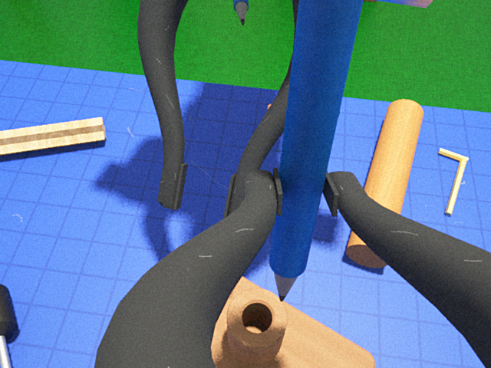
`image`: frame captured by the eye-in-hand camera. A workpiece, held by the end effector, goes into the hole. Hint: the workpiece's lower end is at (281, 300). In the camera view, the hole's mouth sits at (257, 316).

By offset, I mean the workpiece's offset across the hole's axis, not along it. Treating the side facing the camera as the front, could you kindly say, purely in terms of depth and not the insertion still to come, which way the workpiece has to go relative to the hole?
Toward the back
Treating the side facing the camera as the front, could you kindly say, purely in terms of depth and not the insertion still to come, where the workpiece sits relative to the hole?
In front of it
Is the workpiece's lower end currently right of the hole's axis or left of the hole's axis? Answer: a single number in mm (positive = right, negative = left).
8.1
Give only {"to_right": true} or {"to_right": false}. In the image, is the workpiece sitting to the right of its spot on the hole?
{"to_right": true}
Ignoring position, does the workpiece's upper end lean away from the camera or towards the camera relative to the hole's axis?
away
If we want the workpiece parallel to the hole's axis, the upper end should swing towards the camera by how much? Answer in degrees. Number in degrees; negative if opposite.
11
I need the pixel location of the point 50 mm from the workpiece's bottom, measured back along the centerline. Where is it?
(297, 203)
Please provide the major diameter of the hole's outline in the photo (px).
31 px
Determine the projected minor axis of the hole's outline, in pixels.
30 px
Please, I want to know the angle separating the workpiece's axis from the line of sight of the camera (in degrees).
32°
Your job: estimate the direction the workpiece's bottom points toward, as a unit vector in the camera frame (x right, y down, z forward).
[-0.03, 0.71, 0.71]
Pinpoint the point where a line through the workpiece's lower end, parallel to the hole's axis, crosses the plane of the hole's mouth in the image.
(275, 329)
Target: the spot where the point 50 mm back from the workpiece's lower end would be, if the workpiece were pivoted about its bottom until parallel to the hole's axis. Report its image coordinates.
(296, 232)
